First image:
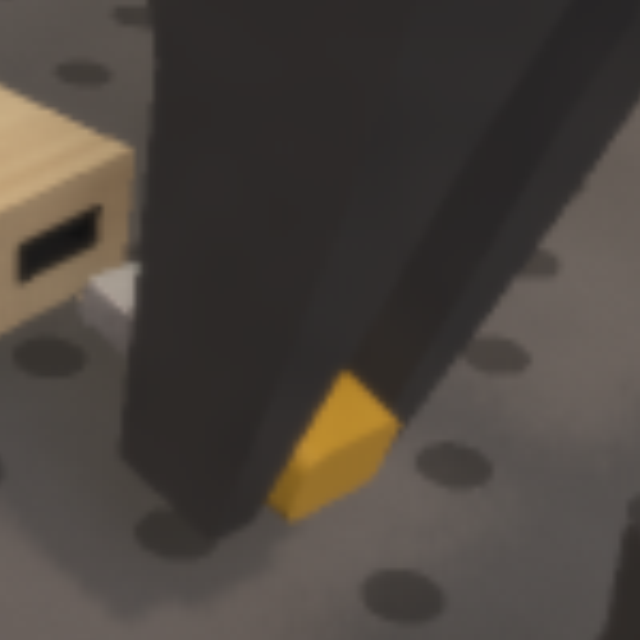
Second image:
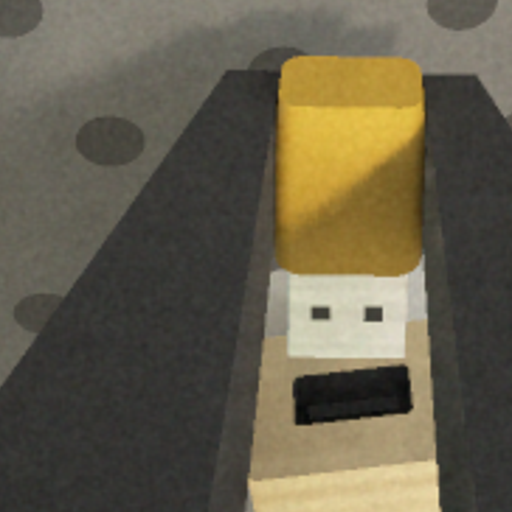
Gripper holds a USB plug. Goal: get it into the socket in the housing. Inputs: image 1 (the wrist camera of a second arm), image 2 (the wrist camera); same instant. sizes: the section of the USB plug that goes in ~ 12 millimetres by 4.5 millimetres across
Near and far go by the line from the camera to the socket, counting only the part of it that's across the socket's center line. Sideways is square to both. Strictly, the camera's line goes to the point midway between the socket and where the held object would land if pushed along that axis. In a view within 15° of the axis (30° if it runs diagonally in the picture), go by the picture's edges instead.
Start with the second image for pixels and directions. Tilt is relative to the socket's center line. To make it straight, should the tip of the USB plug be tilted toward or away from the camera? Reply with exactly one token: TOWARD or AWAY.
AWAY
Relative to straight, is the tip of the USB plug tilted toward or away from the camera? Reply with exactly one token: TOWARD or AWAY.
TOWARD
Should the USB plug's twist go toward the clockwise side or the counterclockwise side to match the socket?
counterclockwise
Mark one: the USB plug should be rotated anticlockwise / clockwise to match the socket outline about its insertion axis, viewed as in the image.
anticlockwise
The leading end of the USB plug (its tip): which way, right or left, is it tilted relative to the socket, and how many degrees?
Left, 6°
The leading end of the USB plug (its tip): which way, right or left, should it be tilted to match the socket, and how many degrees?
Right, 6°
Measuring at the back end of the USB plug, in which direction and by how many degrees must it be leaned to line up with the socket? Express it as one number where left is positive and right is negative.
+6°
